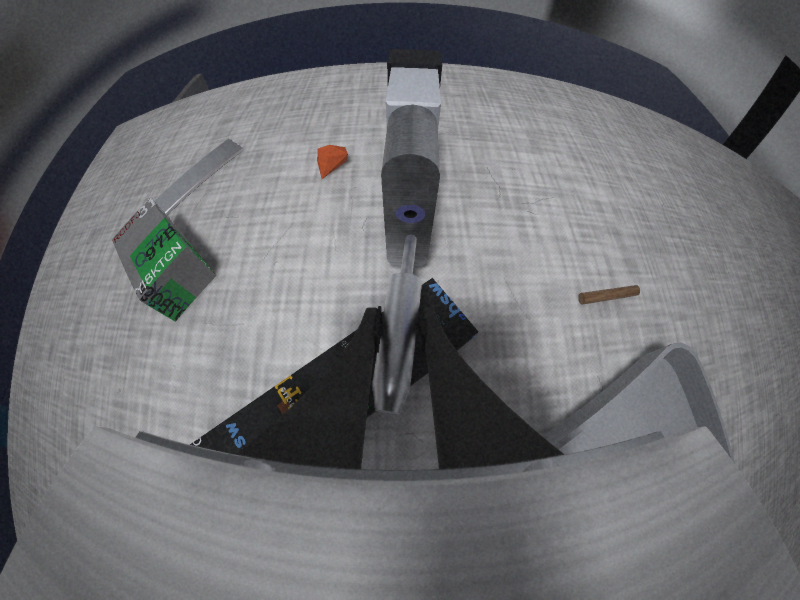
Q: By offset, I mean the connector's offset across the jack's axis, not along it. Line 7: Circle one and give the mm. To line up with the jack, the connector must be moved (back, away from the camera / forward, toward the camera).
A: Forward, toward the camera, 10.3 mm
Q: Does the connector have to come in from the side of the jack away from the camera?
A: Yes
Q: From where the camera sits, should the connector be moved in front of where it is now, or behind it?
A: in front
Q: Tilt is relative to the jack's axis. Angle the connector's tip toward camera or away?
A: toward
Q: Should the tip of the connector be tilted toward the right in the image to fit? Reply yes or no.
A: no
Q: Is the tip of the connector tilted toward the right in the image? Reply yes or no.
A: yes
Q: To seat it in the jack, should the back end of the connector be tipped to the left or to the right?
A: right
